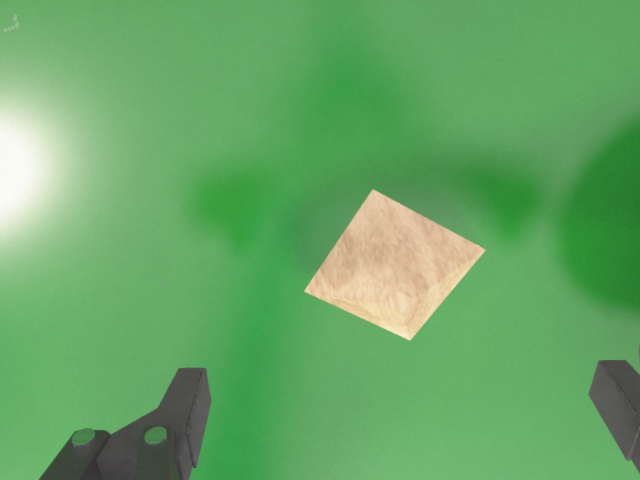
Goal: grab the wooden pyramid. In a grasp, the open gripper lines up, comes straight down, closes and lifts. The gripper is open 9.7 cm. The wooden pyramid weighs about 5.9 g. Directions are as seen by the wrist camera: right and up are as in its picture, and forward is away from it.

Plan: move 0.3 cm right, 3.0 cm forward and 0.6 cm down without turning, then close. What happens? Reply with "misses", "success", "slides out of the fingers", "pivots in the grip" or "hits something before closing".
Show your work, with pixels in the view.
Open fingertips: [238, 378] and [554, 373]
Their height above the table: 1.5 cm
Way in: clear.
Between the pads: nothing. They close 1.2 cm short of it.
Answer: misses

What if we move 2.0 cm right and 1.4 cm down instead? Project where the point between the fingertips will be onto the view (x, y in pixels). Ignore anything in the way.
[479, 434]
